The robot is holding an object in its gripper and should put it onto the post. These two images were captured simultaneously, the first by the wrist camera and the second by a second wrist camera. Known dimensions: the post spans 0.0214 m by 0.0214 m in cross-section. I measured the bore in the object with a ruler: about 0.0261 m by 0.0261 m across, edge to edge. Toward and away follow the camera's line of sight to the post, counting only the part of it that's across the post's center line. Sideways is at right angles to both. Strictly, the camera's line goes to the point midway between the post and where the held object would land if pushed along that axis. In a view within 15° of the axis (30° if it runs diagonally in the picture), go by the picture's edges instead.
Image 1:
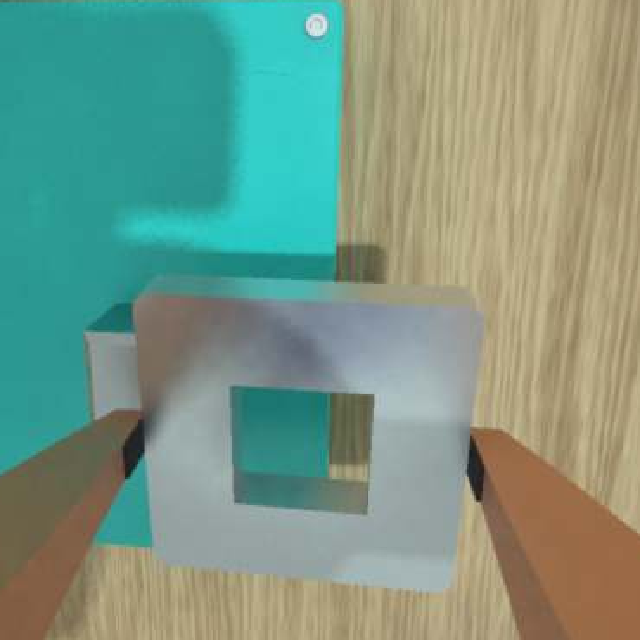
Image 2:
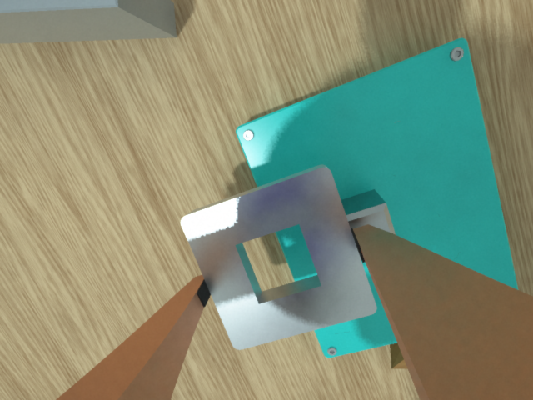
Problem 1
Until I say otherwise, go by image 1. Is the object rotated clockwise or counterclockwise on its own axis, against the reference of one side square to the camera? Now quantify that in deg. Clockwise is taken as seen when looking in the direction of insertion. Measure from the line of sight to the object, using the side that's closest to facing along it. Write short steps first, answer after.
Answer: Across its leading end, its midline runs from [160, 411] to [460, 433]
Square to the camera, that would run from [160, 394] to [456, 451]
So it's rolled about 8° counterclockwise
Answer: 8° counterclockwise

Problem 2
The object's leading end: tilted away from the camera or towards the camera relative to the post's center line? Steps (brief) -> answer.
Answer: If it were straight, the object would be seen about 26° from end-on
It's seen about 31° from end-on
Its tail end leans 31 - 26 = 5° away from the camera, so its leading end points towards the camera
Answer: towards

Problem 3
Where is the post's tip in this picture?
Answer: [132, 384]

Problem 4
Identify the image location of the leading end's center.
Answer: [305, 422]

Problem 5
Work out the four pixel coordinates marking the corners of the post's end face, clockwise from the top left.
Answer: [89, 343], [171, 347], [174, 424], [95, 420]

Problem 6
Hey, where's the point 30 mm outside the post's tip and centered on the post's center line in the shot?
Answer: [78, 454]

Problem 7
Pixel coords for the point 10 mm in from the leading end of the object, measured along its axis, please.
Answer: [300, 449]

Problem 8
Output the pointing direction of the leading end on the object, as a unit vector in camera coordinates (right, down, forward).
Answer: [0.14, -0.37, 0.92]

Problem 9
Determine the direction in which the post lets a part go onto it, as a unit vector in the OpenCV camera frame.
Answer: [0.11, -0.29, 0.95]

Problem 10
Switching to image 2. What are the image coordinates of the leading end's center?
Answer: [279, 255]

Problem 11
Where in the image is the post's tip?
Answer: [368, 236]

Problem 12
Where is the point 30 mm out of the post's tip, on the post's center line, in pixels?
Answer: [386, 272]

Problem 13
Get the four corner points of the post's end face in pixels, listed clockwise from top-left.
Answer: [340, 223], [383, 210], [395, 248], [353, 260]

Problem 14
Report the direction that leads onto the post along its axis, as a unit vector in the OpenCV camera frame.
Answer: [0.11, -0.29, 0.95]

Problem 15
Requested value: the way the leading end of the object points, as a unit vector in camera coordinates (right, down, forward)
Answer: [0.11, -0.20, 0.97]

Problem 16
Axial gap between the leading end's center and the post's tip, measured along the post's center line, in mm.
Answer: 3.6 mm

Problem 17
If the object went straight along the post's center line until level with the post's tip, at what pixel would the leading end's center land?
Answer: [280, 251]

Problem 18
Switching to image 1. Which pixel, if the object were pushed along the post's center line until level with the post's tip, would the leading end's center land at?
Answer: [306, 414]
